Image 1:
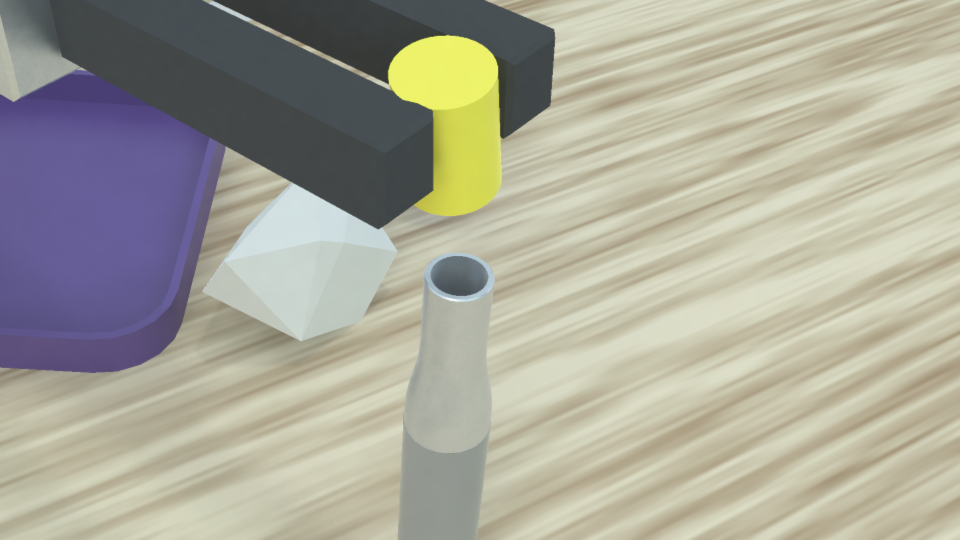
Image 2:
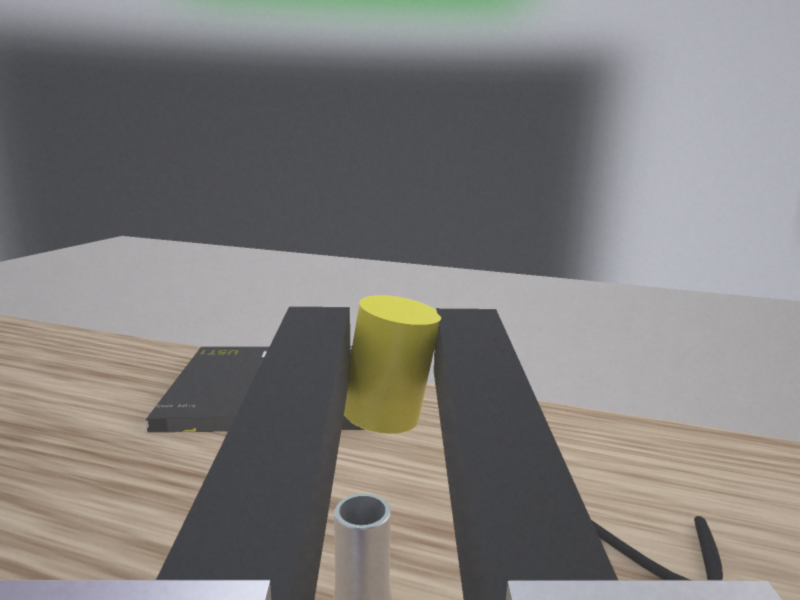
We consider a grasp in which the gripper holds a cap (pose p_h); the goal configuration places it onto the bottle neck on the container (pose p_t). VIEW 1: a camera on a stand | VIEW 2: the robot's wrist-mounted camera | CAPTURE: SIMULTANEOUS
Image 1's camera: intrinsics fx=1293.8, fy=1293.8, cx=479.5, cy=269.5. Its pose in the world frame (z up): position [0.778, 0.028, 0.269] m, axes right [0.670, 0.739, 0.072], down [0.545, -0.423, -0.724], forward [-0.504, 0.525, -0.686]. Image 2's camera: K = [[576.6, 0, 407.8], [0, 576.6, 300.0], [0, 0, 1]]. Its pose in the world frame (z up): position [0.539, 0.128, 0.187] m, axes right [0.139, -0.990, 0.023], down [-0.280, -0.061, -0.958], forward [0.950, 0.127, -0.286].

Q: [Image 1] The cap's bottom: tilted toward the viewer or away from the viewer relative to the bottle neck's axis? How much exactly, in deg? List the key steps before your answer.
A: Bottom at (451, 179)
20 mm back along its center line: (444, 94)
If it were straight, that would be at (458, 85)
The difference has a component of 9.0 px toward the viewer
At about 3.61 px/mm, that's 9.0 / 3.61 = 2.5 mm
Its back end leans asin(2.5 / 20) = 7° that way, so its bottom points away from the viewer
=> away, 7°
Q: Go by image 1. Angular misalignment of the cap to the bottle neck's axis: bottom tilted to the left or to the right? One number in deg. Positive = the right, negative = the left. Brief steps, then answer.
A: Bottom at (451, 179)
20 mm back along its center line: (444, 94)
If it were straight, that would be at (458, 85)
The difference has a component of 12.8 px to the left
At about 6.15 px/mm, that's 12.8 / 6.15 = 2.1 mm
Its back end leans asin(2.1 / 20) = 6° that way, so its bottom points to the right
=> +6
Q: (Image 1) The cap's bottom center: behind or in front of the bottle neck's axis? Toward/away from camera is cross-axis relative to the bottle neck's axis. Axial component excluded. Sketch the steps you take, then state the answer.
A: Image 1: bottom at (451, 179), bottle neck at (459, 275)
Image 2: bottom at (380, 413), bottle neck at (362, 510)
Let g be the gap along the axis, d the offset away from image 1's camera, and s the offset to the right in image 1
s ≈ -2.8 mm
In image 1 it looks 16.5 mm out along the axis: 0.72 g + 0.69 d + 0.01 s = 16.5
In image 2 it looks 20.1 mm out along the axis: 0.8 g - 0.33 d + 0.5 s = 20.1
Solving: g = 25.7 mm, d = -2.9 mm
=> in front
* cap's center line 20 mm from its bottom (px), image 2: (396, 330)
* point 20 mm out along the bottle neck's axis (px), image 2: (362, 434)
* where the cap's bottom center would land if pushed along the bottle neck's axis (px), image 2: (379, 511)
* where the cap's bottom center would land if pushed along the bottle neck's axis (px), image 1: (443, 285)
